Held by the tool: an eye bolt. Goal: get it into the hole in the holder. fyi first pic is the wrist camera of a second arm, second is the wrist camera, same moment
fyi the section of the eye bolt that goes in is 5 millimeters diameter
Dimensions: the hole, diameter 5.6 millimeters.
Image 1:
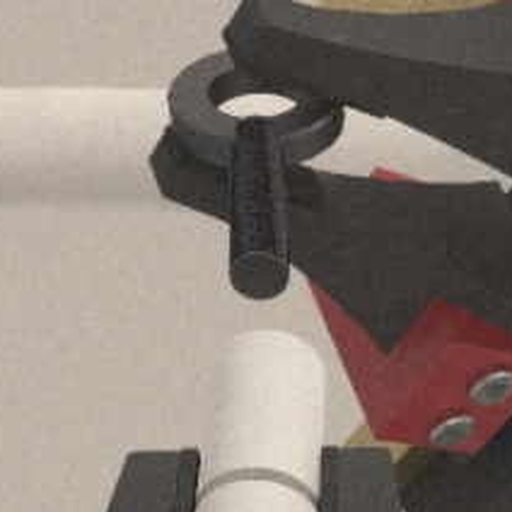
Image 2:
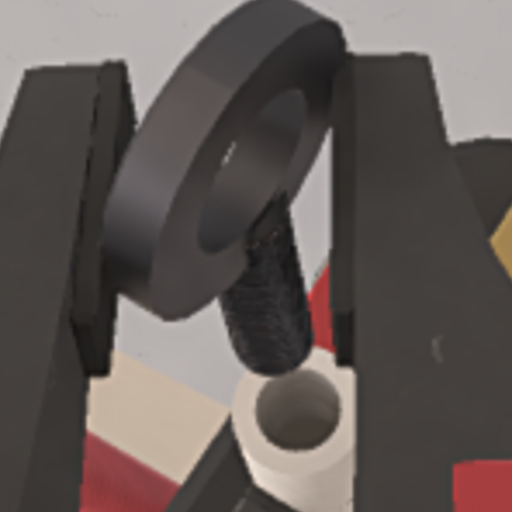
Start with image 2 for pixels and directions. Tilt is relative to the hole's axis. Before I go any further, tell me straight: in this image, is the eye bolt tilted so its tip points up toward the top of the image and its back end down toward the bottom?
No
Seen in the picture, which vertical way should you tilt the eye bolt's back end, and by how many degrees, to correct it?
Down, 4.5°
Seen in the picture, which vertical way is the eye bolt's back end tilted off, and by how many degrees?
Up, 4.5°
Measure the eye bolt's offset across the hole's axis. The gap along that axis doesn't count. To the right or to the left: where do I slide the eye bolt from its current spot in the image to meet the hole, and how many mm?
To the right, 0.9 mm
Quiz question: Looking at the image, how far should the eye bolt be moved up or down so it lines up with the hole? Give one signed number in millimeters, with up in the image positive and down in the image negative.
-1.8 mm
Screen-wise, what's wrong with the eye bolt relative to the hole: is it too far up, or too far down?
It's too far up on the screen.
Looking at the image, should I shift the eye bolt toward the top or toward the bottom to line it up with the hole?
Shift it toward the bottom of the image.
